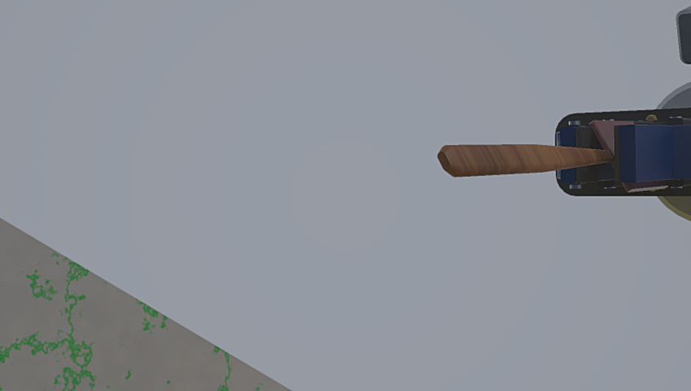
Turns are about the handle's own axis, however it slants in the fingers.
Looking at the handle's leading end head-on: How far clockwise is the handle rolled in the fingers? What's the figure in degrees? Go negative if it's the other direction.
-30
